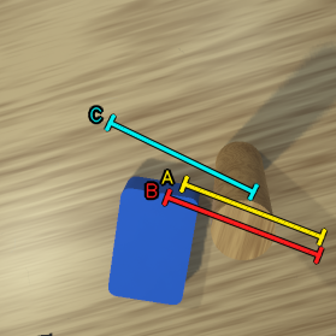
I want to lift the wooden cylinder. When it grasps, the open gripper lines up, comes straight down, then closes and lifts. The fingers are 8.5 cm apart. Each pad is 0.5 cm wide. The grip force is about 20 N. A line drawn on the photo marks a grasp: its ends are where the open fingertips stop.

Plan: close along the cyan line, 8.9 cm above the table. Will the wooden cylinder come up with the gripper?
No.
